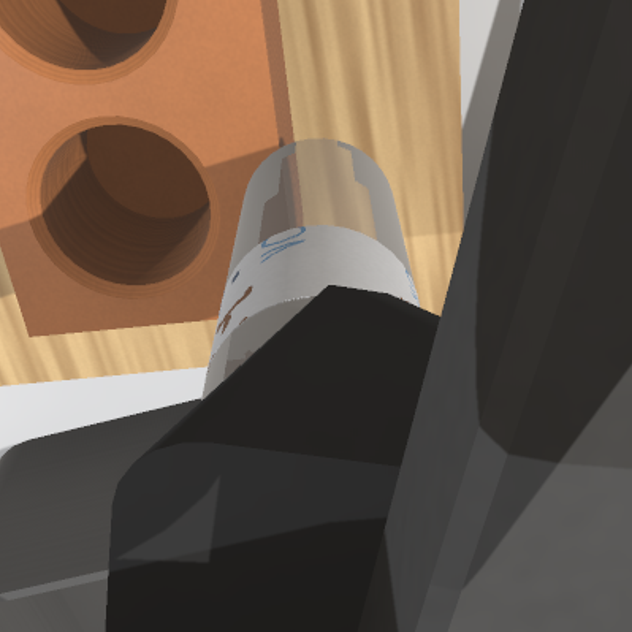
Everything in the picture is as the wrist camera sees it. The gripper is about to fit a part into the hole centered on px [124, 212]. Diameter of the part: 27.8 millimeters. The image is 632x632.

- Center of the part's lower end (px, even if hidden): x=319, y=212
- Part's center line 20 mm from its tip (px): x=319, y=254
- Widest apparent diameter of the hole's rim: 178 px
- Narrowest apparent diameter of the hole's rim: 155 px
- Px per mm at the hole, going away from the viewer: 5.1
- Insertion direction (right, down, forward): [-0.04, -0.51, 0.86]
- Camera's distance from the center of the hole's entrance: 16.5 cm
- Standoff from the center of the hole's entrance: 0 mm
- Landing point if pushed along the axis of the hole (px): x=319, y=211
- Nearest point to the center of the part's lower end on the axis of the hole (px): x=124, y=213
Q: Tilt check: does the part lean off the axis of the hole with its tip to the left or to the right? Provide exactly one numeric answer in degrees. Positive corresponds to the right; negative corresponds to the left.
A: 0
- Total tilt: 0 degrees
